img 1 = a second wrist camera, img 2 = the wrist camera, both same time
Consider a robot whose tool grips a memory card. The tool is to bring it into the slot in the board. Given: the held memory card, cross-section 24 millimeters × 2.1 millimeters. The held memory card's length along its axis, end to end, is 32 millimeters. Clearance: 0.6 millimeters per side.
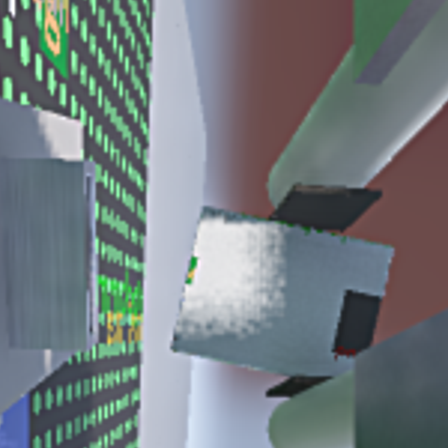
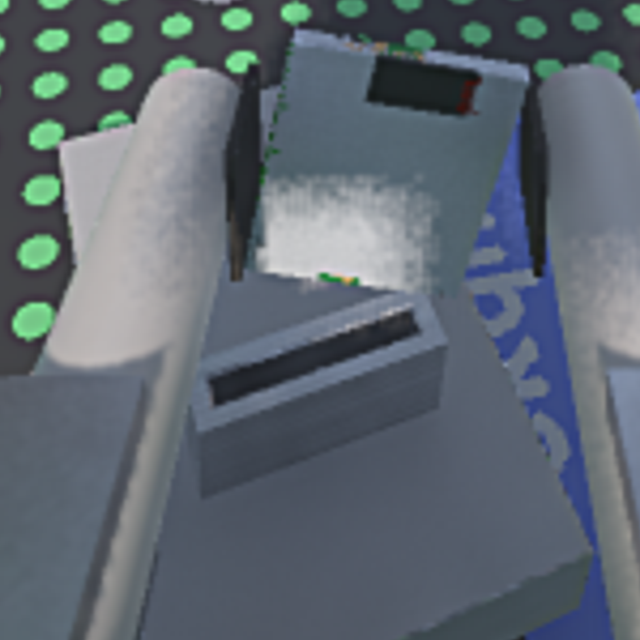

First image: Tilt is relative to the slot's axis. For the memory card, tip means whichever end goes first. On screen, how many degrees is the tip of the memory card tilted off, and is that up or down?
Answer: 9.6°, up
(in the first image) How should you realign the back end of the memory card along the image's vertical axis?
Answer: Tilt it up
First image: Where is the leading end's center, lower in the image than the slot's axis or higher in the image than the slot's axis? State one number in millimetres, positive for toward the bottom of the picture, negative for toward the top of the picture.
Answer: 2.7
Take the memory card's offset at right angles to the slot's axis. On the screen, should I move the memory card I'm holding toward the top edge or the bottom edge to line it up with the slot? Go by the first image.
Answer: top
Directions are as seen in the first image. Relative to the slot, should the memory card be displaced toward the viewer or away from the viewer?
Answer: Away from the viewer
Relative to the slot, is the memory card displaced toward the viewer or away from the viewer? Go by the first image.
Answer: Toward the viewer
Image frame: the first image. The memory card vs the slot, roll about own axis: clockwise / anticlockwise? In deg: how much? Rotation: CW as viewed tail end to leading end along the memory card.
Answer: 22.1 degrees clockwise
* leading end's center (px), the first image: (186, 278)
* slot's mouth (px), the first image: (91, 257)
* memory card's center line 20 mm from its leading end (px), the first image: (305, 304)
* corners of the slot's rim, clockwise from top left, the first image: (87, 176), (92, 176), (94, 331), (90, 334)
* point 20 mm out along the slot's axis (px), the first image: (208, 262)
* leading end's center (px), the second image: (349, 276)
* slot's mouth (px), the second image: (317, 353)
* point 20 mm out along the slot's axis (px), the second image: (321, 243)
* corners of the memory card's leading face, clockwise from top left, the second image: (242, 254), (455, 282), (456, 299), (240, 270)
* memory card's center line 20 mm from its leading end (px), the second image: (387, 143)
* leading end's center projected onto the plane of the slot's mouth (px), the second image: (344, 366)
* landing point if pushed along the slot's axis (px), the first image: (87, 274)
